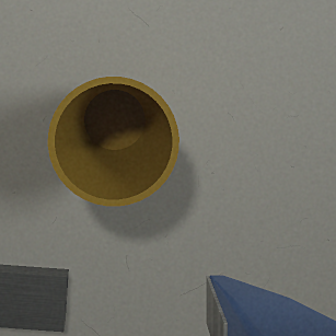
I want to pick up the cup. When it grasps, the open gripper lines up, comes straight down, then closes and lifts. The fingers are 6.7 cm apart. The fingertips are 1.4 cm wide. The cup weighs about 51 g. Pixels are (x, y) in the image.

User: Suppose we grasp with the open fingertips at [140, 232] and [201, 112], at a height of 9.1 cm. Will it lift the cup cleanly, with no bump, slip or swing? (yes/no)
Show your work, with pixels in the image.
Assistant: Way in: clear.
Between the pads: nothing. They close 0.5 cm short of it.
Answer: no
